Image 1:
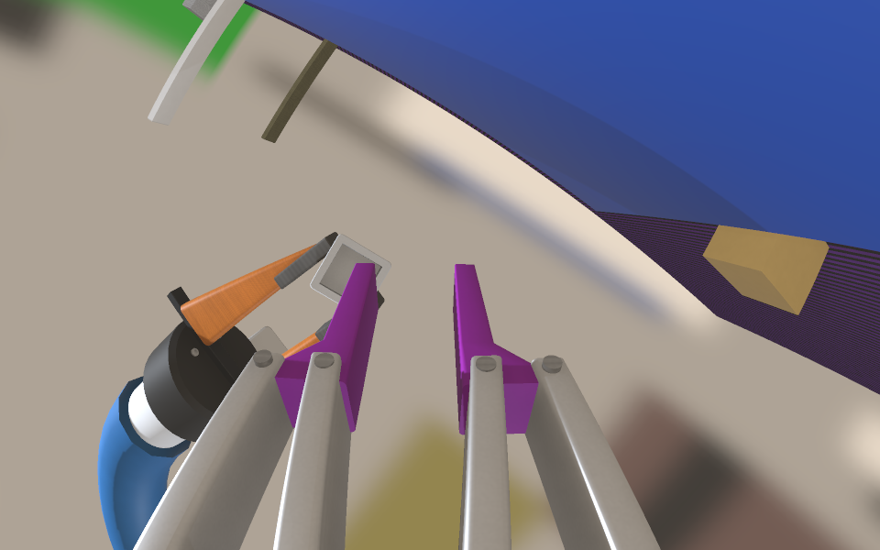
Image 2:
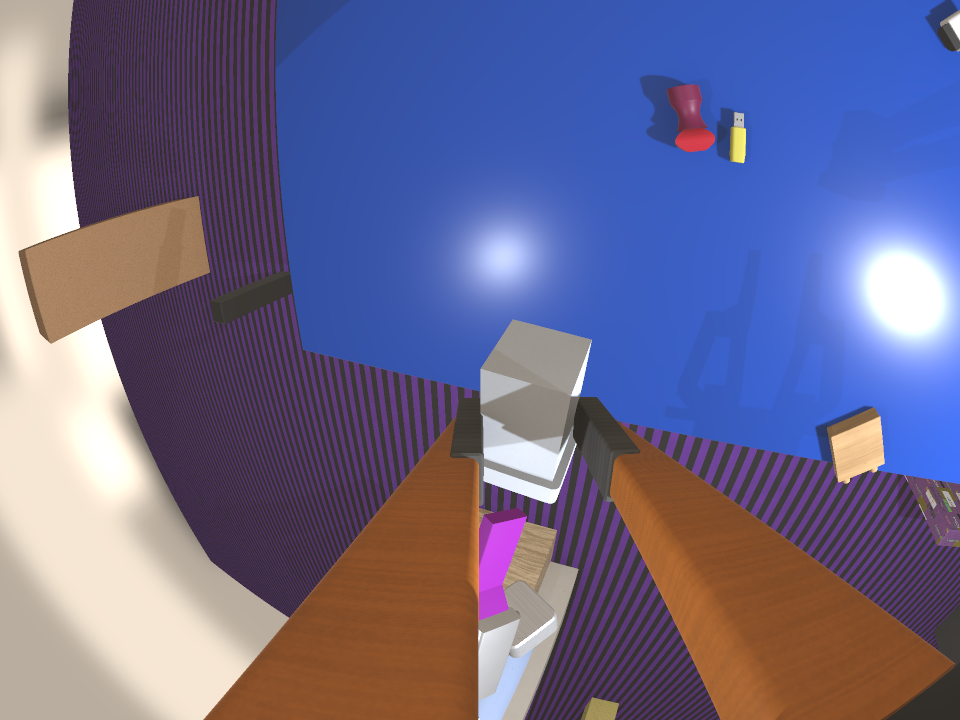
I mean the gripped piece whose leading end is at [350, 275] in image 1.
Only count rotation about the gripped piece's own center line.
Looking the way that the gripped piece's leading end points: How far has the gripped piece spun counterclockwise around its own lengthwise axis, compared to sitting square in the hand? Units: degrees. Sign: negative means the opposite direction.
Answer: -24

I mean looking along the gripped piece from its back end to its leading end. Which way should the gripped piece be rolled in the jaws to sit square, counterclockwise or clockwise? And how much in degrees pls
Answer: counterclockwise, 24 degrees

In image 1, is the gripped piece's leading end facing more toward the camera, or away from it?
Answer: toward
